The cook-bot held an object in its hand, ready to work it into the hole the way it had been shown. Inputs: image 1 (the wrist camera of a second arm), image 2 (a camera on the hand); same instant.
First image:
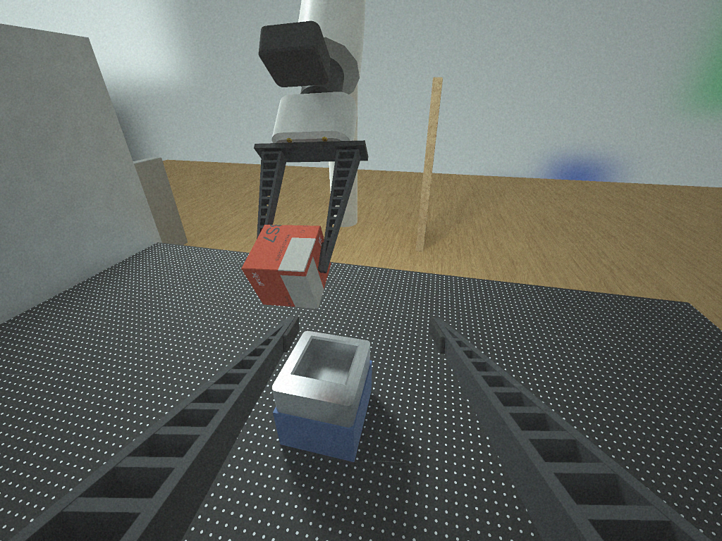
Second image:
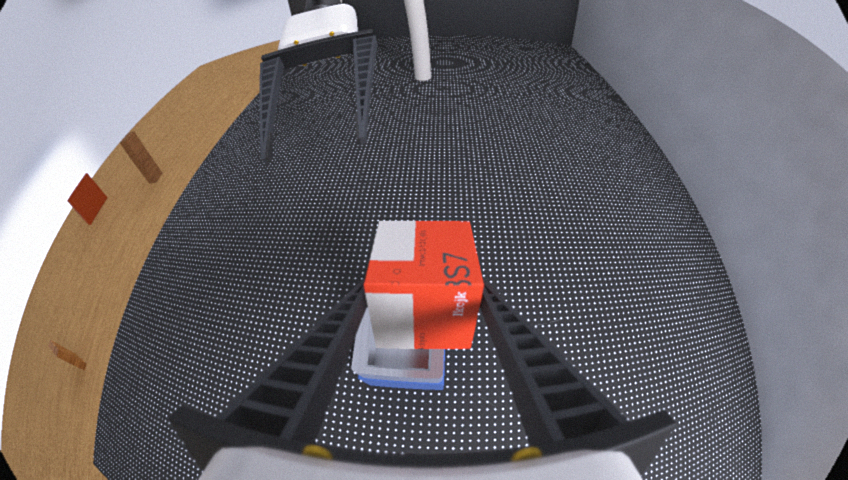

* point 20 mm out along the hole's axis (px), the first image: [325, 343]
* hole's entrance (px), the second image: [399, 337]

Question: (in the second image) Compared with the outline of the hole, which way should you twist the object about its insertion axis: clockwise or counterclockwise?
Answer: Twist it clockwise.

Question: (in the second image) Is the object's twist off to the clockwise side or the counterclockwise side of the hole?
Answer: counterclockwise

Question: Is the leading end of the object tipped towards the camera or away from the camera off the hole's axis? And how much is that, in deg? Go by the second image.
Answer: 18° towards
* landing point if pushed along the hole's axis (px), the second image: [428, 346]
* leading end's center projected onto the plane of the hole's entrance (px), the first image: [306, 349]
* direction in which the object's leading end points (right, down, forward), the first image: [0.11, 0.65, 0.75]
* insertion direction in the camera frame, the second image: [0.06, 0.59, 0.80]
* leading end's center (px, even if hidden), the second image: [423, 314]
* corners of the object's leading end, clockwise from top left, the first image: [282, 262], [330, 264], [317, 308], [264, 304]

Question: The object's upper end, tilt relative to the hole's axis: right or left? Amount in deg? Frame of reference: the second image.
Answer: 9° right

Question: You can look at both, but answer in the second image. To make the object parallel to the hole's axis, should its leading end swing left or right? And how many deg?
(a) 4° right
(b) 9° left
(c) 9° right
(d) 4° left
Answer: c
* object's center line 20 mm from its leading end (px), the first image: [292, 269]
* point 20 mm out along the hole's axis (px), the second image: [396, 331]

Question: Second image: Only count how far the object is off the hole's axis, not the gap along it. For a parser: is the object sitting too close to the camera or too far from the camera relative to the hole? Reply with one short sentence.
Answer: It is too close to the camera.

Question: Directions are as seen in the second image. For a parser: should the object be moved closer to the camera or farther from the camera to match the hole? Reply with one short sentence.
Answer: It should be moved farther from the camera.
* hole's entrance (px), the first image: [327, 358]
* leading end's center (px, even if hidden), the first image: [298, 283]
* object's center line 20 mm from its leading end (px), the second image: [423, 290]

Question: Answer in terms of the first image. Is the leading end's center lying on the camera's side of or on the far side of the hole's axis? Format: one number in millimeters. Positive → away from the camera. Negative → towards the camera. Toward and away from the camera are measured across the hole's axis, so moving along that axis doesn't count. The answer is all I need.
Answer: +16.3

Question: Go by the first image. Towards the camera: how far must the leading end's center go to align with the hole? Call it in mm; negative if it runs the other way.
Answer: +16.3
